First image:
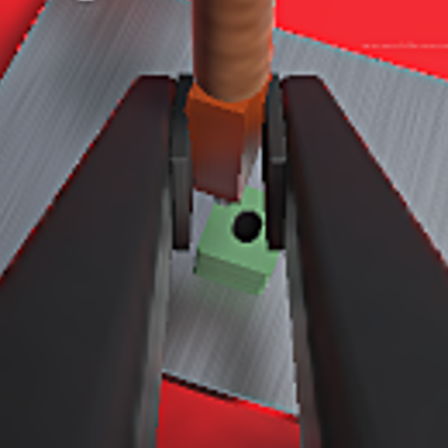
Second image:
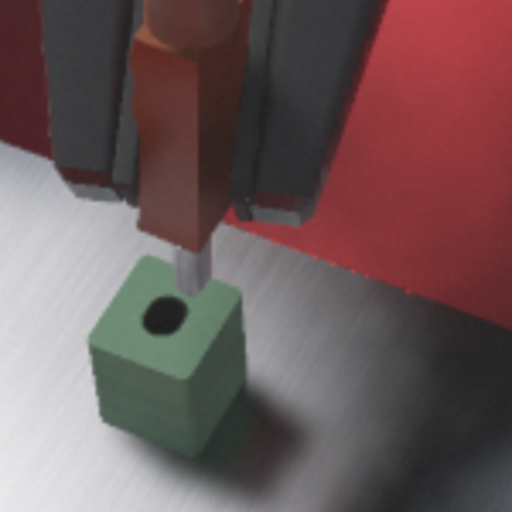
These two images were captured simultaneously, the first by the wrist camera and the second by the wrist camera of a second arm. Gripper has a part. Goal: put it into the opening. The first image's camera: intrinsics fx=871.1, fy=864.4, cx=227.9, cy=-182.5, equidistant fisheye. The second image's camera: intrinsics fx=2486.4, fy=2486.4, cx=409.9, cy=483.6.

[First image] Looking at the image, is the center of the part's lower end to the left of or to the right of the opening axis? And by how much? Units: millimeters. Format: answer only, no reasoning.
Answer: 3.6 mm left

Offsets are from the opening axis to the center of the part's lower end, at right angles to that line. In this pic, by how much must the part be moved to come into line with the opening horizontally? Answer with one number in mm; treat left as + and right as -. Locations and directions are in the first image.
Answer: -3.6 mm

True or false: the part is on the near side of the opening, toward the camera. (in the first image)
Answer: False

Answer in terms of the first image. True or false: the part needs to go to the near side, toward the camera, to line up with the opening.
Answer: True

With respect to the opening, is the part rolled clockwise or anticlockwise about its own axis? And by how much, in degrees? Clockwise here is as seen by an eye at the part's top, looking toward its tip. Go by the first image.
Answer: 0°

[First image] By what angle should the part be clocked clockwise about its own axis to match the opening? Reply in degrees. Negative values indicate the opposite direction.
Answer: 0

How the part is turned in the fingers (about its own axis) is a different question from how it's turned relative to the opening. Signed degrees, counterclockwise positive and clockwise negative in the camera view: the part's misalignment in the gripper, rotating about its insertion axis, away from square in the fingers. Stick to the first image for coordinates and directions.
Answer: -19°
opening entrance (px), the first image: [247, 226]
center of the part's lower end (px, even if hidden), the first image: [226, 196]
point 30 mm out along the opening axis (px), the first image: [275, 135]
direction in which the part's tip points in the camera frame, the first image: [-0.01, 0.72, 0.69]
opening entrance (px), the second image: [164, 316]
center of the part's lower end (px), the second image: [193, 285]
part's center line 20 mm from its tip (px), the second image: [191, 134]
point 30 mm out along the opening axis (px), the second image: [136, 85]
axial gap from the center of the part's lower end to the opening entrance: 6.9 mm
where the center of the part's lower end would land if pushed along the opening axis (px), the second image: [198, 333]
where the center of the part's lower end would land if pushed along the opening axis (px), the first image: [222, 214]

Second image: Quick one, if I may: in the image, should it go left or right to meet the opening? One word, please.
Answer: left

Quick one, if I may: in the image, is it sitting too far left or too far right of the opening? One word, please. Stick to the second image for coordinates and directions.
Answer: right
